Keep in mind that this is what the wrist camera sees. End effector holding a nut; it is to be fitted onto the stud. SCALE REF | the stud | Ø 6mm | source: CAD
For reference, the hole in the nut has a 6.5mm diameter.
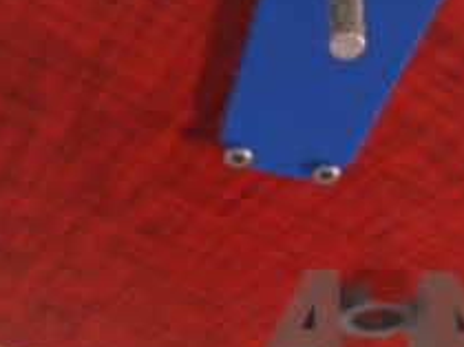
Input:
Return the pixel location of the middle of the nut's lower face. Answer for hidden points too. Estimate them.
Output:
(373, 284)

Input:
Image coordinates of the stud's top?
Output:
(346, 46)

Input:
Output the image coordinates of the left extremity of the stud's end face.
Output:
(328, 47)

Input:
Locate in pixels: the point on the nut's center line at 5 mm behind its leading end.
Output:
(377, 319)

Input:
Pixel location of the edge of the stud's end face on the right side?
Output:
(364, 45)

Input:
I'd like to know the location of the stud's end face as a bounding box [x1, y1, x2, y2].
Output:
[328, 32, 364, 59]

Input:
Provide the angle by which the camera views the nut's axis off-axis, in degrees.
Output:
62°

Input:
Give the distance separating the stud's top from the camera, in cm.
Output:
10.5 cm

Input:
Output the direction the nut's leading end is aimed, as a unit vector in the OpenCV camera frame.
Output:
[-0.02, -0.77, 0.63]

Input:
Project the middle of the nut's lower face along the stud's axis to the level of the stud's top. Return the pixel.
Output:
(361, 78)

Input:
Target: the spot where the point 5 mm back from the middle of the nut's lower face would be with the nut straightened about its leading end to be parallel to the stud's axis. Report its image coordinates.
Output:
(375, 319)

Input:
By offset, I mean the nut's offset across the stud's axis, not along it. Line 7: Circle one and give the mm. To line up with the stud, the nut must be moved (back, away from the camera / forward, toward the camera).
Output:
Forward, toward the camera, 7.4 mm

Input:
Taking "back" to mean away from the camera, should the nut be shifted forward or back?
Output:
forward

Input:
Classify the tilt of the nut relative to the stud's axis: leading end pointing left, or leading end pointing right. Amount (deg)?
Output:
Left, 2°

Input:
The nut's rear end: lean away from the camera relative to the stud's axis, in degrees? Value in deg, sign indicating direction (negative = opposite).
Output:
0

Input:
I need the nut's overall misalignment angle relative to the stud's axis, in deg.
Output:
2°
